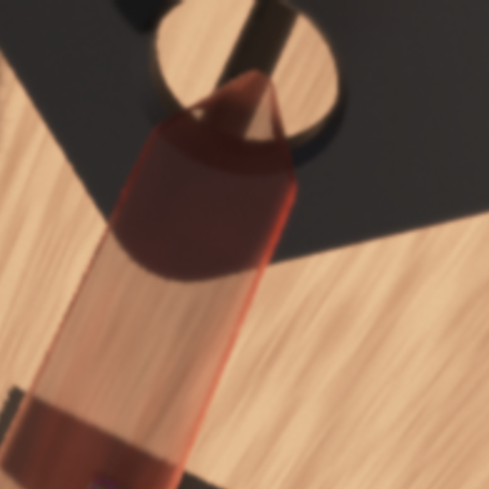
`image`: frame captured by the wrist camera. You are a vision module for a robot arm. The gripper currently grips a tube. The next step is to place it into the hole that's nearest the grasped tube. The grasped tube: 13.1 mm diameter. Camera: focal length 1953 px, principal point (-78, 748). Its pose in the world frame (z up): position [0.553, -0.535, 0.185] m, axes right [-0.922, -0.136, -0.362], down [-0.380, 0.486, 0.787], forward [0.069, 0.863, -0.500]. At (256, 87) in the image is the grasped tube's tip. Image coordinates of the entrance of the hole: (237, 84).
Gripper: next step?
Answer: Move the tube 2 mm to the left. Then push it straight in.
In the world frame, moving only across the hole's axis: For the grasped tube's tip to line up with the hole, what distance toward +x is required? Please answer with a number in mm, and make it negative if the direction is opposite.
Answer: 2
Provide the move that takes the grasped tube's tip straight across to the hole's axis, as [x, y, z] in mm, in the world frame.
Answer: [1.6, 0.5, 0.0]
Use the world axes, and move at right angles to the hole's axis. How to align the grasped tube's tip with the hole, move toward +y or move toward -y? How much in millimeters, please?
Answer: +y, 1 mm
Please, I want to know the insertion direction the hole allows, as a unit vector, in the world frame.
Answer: [0.00, 0.00, -1.00]
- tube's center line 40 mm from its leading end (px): (112, 414)
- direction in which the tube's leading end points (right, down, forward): [0.36, -0.79, 0.50]
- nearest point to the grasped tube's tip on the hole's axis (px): (237, 85)
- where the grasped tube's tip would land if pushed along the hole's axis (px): (257, 86)
